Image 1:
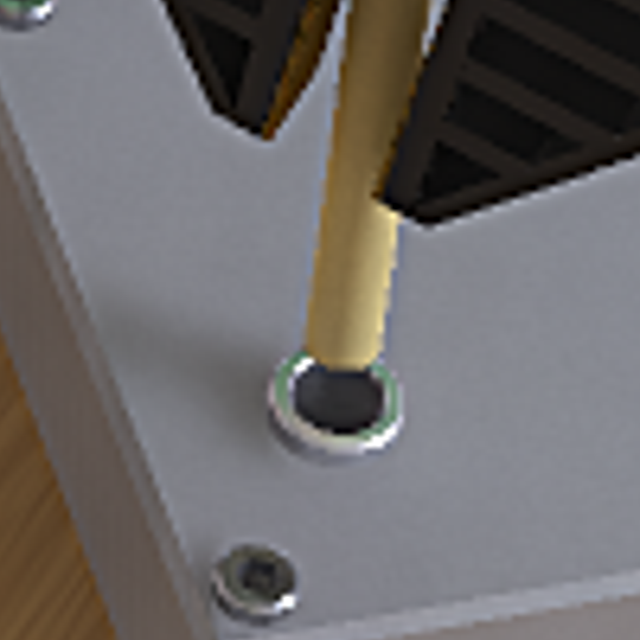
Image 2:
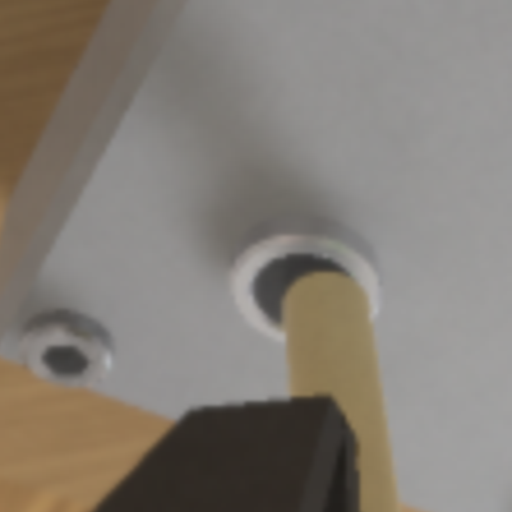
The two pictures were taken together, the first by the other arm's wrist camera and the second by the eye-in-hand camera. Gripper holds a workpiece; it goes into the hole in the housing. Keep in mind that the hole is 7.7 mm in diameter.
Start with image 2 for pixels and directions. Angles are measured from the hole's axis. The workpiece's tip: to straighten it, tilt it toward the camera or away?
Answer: Toward, by 10°.
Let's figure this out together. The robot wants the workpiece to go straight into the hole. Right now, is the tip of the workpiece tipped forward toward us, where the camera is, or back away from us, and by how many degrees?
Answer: Back away from us, 10 degrees.
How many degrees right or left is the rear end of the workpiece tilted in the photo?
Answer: 5° right.
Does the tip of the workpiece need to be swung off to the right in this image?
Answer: Yes.
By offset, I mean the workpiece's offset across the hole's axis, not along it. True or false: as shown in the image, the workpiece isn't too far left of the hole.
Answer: True
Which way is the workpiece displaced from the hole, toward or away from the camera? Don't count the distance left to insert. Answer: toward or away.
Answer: toward
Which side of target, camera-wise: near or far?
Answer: Near.
